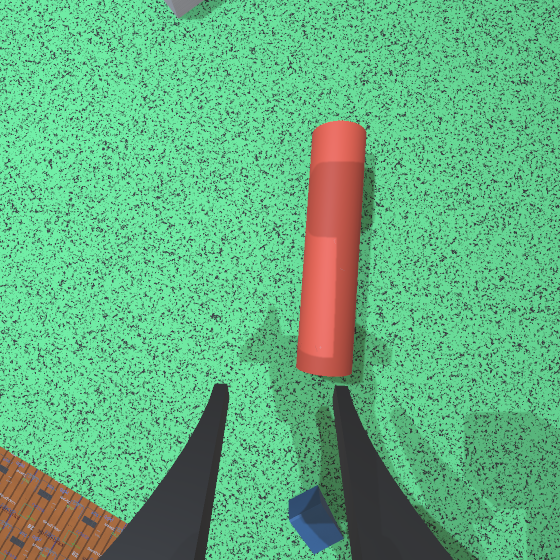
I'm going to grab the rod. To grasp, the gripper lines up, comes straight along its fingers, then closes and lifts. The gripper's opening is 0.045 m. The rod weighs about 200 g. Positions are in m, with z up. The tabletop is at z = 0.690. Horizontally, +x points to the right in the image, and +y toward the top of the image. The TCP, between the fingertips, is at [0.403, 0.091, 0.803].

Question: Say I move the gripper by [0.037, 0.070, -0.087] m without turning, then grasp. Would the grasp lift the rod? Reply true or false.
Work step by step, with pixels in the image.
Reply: Open fingertips: [300, 253] and [363, 254]
Their height above the table: 0.026 m
Way in: clear.
The fingers overlap it by 0.023 m from their tips.
Width at the pads: 0.039 m
Once gripped, the pads press on it about 5° from head-on.
Weight: about 200 g
Center of mass: [331, 250]
The pads can hold that.
Answer: true

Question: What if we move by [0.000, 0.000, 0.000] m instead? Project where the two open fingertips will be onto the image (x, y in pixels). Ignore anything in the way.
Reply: [229, 389] and [334, 391]

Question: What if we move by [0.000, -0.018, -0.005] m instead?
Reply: [230, 426] and [331, 428]

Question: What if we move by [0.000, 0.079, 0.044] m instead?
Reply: [204, 166] and [355, 168]
